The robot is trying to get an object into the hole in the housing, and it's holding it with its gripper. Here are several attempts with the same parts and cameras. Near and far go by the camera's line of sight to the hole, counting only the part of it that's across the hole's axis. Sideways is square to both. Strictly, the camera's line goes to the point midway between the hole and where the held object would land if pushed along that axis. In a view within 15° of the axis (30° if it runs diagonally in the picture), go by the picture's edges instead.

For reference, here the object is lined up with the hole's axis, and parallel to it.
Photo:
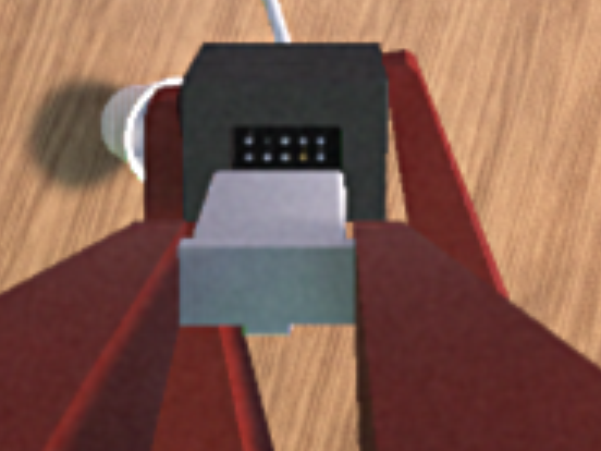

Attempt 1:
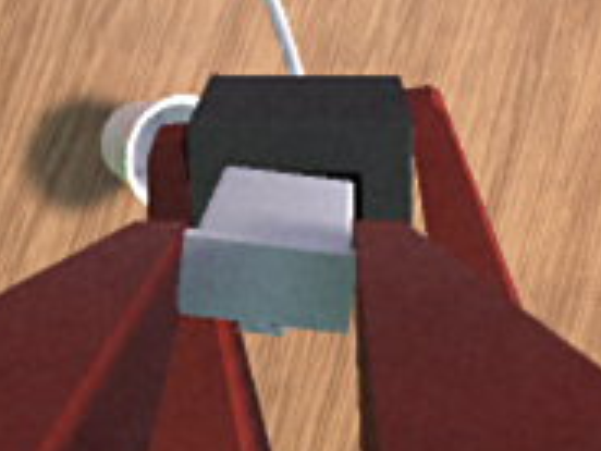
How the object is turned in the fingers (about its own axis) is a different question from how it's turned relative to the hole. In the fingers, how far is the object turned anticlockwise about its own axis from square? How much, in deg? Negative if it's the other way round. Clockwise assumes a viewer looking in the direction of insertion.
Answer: -7
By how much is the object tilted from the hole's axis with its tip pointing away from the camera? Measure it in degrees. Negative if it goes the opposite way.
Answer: 0
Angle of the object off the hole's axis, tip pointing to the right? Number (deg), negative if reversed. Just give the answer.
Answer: 2
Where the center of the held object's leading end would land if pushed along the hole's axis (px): (288, 183)

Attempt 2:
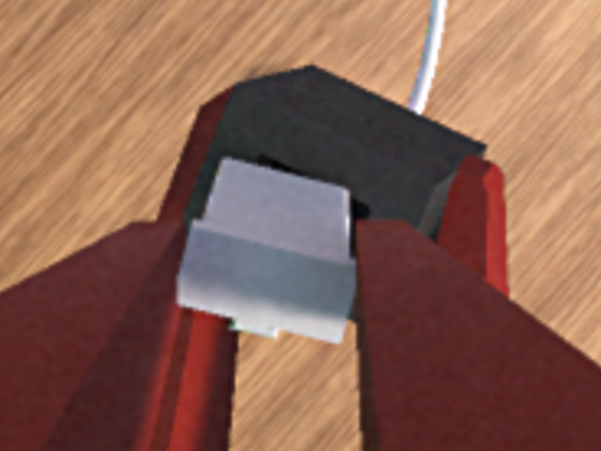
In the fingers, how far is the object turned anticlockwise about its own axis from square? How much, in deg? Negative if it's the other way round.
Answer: -15
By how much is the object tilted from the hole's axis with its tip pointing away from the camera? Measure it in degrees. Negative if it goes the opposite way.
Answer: 13
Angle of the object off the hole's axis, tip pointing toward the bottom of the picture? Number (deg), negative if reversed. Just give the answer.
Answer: -15
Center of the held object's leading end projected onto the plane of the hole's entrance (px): (286, 197)

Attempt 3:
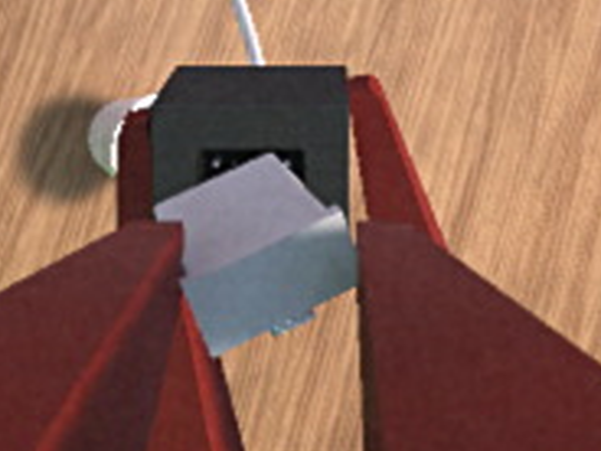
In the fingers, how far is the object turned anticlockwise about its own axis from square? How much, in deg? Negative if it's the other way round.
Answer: 21
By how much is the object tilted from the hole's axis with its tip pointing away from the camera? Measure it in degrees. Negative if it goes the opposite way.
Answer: 5
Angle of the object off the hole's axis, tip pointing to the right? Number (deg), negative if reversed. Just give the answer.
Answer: -15
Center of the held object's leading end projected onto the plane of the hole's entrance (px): (241, 144)

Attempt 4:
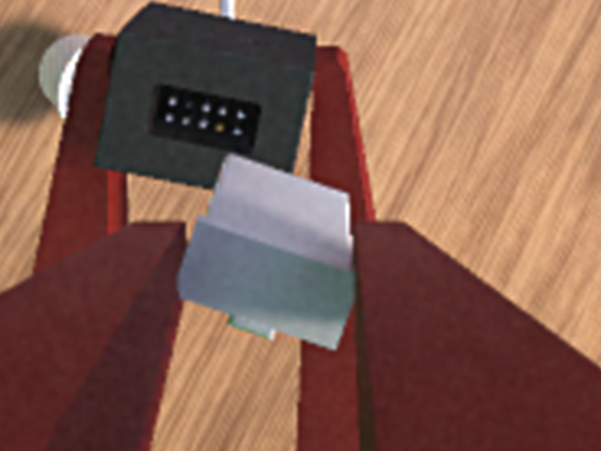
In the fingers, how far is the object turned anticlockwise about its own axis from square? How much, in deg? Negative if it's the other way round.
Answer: -20
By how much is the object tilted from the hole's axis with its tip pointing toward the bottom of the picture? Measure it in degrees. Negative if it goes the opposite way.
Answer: 0
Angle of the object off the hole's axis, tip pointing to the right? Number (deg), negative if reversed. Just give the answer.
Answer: 0
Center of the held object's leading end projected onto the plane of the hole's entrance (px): (286, 140)

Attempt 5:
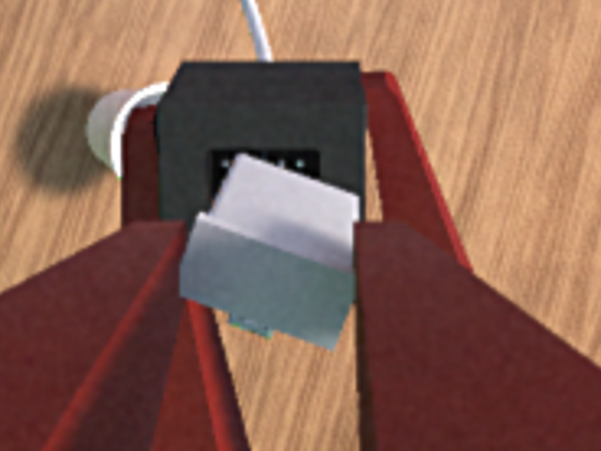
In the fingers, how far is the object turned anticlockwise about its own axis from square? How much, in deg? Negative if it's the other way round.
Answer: -20
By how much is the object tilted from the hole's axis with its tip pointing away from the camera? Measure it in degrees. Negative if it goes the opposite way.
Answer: 0
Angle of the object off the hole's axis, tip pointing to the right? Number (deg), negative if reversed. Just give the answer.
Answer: 3
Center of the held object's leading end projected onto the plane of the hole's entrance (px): (292, 156)

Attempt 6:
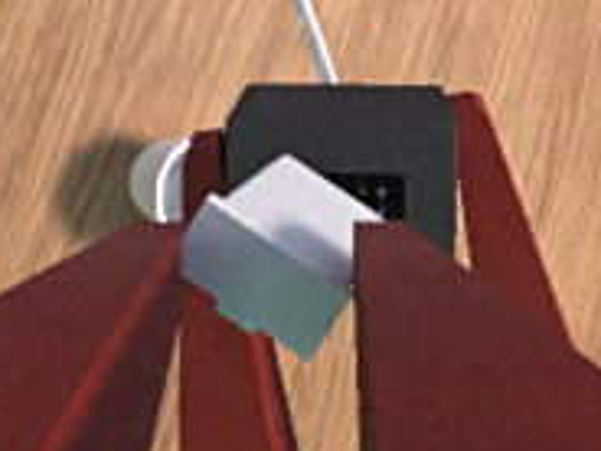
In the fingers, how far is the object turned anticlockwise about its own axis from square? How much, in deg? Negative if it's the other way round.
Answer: -31
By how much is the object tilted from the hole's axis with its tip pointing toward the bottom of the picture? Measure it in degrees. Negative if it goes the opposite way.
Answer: 1
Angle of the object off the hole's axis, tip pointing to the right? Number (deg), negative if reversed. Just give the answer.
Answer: 12
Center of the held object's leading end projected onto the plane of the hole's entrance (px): (323, 204)

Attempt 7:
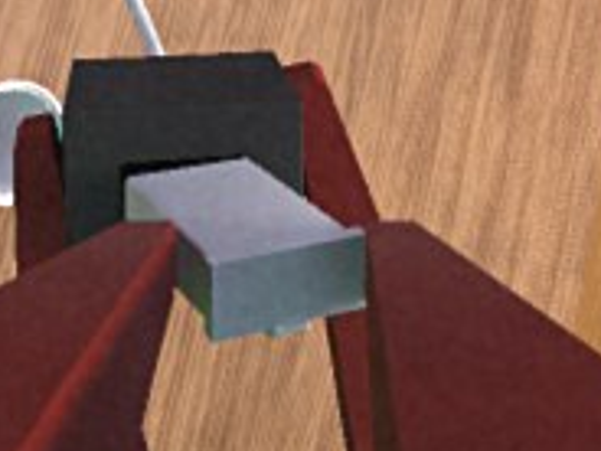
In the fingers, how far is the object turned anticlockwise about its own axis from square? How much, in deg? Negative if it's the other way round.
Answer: -1
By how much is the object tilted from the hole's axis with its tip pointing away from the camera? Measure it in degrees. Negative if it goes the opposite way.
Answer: -5
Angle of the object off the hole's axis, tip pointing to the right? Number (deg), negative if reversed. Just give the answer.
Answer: -19
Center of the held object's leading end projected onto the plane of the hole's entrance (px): (187, 189)
